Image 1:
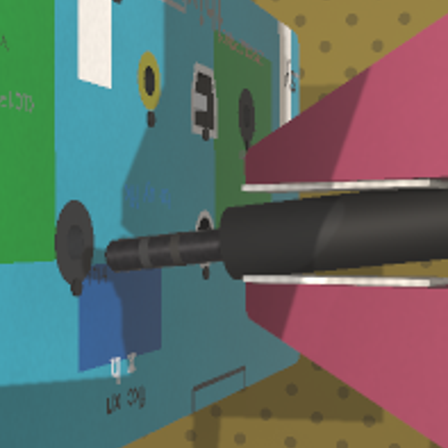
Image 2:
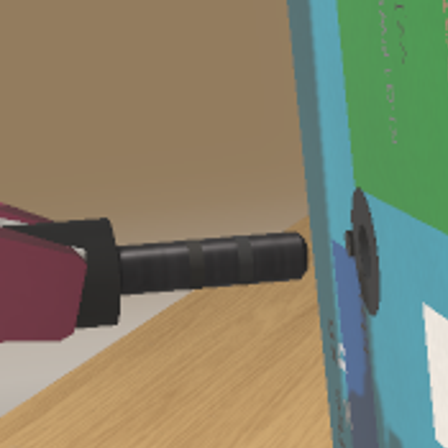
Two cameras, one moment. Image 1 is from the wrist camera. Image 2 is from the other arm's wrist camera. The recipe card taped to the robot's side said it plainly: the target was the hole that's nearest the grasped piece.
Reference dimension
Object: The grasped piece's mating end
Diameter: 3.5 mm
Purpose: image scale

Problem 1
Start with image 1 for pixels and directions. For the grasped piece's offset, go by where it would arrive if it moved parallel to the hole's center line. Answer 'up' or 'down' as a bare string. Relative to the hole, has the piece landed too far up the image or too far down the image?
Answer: down

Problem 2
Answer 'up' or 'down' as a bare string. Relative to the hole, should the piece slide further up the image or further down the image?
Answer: up

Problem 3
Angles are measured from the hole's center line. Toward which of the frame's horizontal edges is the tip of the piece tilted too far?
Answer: Toward the bottom edge

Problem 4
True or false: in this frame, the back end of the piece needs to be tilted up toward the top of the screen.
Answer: False

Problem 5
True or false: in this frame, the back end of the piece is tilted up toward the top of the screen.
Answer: True

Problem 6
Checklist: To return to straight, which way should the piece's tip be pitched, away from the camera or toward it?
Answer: The tip should be pitched 3° toward the camera.

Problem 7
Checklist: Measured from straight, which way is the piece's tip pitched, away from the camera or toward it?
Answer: The tip is pitched 3° away from the camera.
